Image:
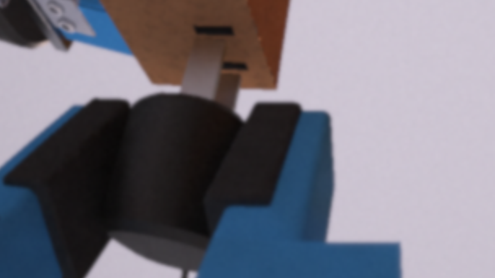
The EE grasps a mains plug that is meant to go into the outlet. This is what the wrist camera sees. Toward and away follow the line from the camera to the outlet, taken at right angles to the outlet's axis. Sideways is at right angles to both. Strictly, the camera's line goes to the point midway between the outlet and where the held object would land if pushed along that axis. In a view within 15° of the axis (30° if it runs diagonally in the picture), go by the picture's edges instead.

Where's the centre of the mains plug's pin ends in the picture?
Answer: (219, 57)

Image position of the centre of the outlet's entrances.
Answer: (221, 49)

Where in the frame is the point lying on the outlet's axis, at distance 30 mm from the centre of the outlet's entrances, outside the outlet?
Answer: (194, 192)

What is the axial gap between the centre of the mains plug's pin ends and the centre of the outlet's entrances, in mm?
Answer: 2 mm

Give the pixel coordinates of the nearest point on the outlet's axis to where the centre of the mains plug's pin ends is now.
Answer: (219, 57)

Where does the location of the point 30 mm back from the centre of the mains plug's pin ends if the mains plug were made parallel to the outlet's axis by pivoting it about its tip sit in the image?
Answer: (192, 203)

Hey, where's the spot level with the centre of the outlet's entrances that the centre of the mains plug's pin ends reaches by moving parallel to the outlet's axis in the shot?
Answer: (221, 49)

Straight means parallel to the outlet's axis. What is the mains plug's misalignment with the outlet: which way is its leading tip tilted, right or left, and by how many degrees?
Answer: Right, 2 degrees

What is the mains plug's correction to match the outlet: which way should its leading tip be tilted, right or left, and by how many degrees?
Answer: Left, 2 degrees

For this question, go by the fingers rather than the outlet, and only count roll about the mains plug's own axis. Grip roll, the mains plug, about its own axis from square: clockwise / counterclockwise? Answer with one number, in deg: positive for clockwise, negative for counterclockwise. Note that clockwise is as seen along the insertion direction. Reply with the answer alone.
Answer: 0

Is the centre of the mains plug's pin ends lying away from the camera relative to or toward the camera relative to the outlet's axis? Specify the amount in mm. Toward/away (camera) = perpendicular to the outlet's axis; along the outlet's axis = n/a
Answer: 0 mm
